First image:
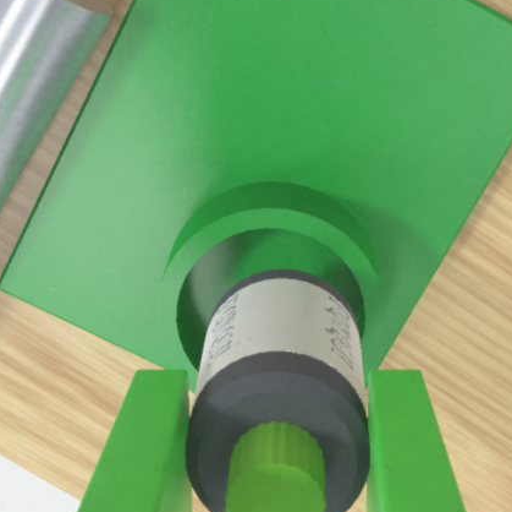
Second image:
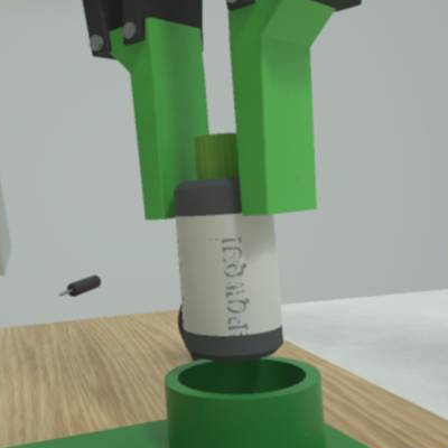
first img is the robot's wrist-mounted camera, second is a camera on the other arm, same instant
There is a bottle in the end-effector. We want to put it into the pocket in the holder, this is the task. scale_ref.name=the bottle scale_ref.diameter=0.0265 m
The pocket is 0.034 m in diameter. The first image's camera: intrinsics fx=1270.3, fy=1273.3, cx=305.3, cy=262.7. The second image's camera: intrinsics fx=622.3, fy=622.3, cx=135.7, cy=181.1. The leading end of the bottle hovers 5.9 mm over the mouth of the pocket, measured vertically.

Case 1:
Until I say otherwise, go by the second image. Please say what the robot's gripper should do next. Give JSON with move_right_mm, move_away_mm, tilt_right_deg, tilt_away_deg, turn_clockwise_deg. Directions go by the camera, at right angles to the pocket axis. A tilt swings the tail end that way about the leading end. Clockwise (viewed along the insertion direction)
{"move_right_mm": 1.3, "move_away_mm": -2.2, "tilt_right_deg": 0, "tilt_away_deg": 0, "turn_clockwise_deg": 0}
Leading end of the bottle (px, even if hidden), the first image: [283, 336]
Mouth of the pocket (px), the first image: [270, 318]
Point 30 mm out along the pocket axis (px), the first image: [265, 389]
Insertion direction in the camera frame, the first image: [0.00, -0.33, 0.94]
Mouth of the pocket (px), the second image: [240, 374]
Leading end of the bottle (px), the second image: [234, 350]
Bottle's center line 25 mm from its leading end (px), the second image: [227, 258]
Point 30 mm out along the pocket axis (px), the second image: [232, 262]
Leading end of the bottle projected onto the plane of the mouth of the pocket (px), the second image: [235, 372]
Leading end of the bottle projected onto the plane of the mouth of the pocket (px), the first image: [283, 323]
